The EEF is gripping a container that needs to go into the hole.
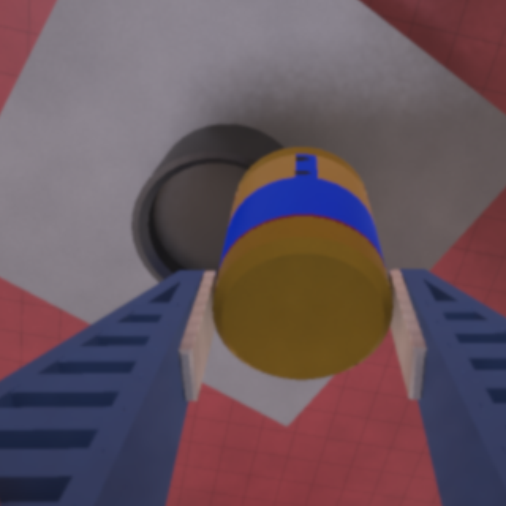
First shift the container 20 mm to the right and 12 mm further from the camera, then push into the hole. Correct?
Not yet. That move goes the wrong way. Tilt the container's back end 5° nearer to the camera, pivoting on its leading end. Move the container 20 mm to the left and 12 mm further from the camera. Then guide it straight in.

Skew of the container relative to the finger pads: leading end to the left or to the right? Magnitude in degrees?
0°
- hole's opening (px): [218, 234]
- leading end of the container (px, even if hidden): [301, 205]
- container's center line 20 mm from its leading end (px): [302, 248]
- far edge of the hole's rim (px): [210, 294]
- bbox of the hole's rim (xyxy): [146, 166, 290, 295]
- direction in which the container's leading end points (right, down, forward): [-0.02, -0.47, 0.88]
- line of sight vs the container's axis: 28°
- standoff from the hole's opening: 1 mm
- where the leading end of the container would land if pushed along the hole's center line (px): [301, 202]
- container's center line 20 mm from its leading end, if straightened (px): [301, 241]
